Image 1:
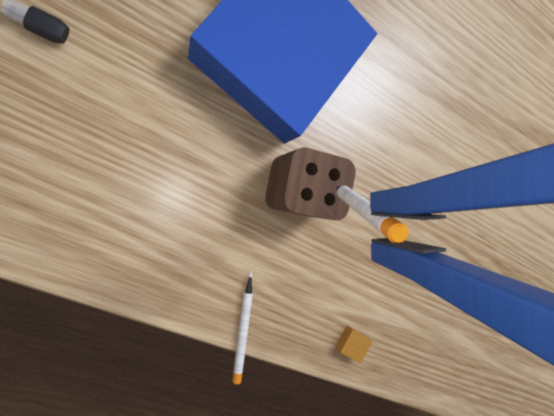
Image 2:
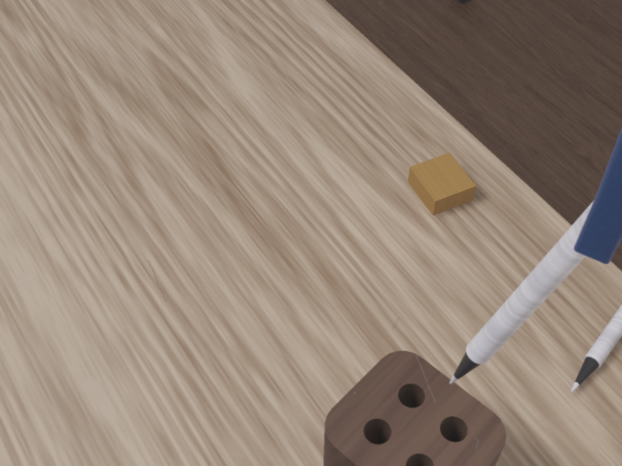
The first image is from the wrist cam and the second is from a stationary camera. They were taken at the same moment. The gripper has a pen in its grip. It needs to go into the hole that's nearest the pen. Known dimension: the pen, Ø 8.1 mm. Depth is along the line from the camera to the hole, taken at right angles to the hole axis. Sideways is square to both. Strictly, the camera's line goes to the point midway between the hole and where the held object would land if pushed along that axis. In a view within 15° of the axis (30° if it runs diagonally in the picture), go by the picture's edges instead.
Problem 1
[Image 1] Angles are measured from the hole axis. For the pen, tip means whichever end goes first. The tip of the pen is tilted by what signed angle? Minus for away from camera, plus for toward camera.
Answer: -15°
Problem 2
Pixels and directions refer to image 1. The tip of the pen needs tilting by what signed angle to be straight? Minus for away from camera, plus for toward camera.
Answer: +15°
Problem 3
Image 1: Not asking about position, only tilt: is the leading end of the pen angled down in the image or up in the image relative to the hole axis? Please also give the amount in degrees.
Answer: 11° up
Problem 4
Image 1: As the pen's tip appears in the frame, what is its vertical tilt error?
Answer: Tip tilted up
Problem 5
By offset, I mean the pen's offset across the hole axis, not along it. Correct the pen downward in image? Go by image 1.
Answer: Yes
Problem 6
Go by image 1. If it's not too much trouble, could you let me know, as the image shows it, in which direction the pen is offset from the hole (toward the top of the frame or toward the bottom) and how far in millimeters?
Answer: Toward the top of the frame, 4.6 mm
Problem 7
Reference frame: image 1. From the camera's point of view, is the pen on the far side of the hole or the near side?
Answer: The far side
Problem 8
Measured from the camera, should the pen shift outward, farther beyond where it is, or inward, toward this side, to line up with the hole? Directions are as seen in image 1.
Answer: Inward
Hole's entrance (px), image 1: (307, 194)
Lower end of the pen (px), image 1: (336, 186)
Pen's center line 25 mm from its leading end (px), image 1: (346, 194)
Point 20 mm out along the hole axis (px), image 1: (317, 194)
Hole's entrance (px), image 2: (453, 429)
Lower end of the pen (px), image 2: (450, 382)
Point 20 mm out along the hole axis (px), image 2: (461, 404)
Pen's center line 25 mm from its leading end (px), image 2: (485, 344)
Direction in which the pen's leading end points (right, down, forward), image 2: [-0.32, 0.62, 0.72]
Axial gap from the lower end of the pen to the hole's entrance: 0.0391 m
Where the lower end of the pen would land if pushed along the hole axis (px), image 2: (436, 432)
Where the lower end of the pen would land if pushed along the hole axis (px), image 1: (312, 188)
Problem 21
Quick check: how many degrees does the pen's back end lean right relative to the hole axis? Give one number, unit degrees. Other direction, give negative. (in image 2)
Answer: 16
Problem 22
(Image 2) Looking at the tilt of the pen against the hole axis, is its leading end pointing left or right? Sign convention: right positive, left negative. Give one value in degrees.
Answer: -16
